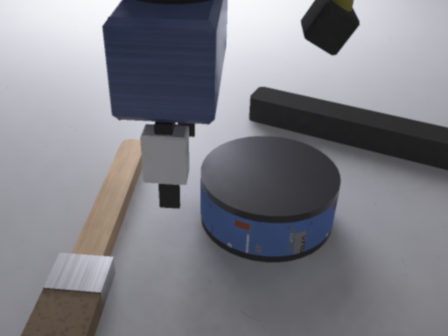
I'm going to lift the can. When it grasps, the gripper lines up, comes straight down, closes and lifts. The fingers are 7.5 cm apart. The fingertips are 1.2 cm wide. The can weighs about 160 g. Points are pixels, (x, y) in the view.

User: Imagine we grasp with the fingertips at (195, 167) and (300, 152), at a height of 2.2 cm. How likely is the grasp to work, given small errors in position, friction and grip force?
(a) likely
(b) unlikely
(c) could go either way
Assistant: b
